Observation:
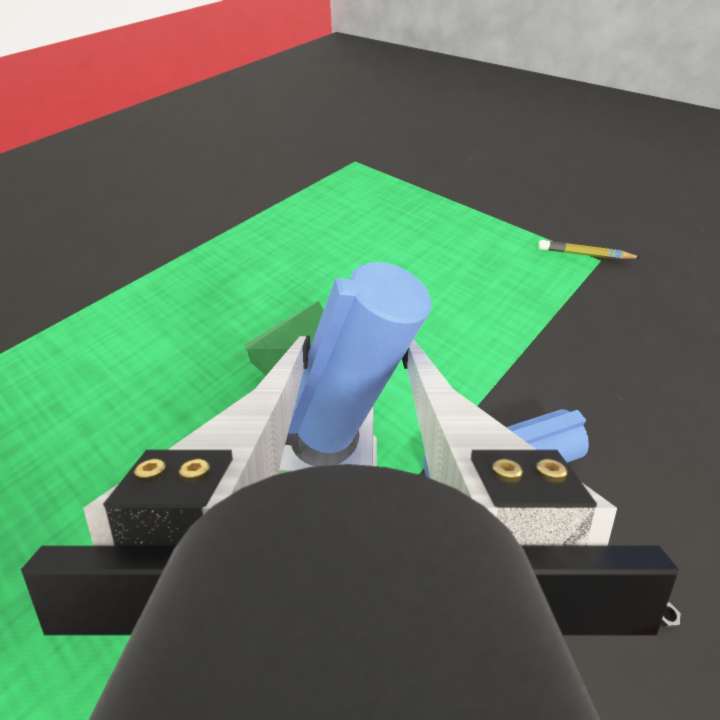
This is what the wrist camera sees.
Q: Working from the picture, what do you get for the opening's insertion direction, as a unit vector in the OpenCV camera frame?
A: [0.02, 0.66, 0.75]
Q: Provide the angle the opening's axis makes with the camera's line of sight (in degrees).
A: 31°
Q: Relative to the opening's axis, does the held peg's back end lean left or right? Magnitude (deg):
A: right, 19°
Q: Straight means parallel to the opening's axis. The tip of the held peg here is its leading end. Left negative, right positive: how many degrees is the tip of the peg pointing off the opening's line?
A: -19°
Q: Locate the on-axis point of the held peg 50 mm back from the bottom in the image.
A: (355, 364)
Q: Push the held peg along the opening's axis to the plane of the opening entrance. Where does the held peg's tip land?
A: (325, 431)
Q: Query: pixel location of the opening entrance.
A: (324, 435)
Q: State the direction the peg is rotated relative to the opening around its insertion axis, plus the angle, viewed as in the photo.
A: counterclockwise, 15°
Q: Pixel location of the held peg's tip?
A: (325, 426)
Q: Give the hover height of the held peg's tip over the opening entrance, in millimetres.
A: 4.6 mm
